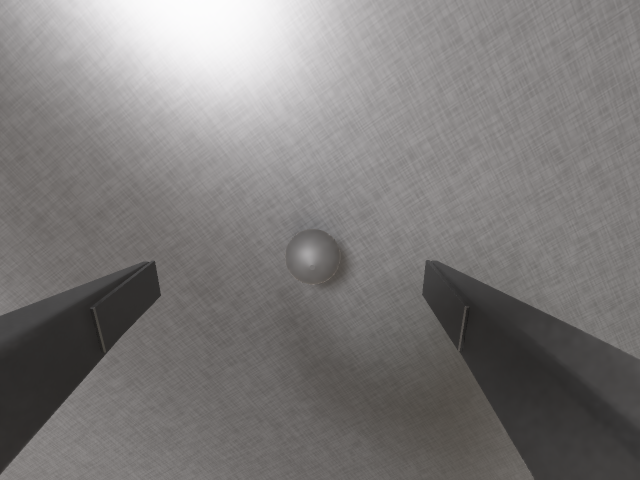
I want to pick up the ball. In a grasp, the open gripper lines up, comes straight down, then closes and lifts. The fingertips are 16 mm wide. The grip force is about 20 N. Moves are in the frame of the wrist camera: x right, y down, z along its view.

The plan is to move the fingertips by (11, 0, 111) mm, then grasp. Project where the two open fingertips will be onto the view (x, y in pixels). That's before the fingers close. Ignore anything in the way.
(248, 260) and (391, 260)

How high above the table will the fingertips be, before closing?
24 mm

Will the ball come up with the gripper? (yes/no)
yes

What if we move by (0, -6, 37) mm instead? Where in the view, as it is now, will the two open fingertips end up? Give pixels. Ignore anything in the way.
(194, 257) and (400, 257)

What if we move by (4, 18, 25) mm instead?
(192, 308) and (414, 307)
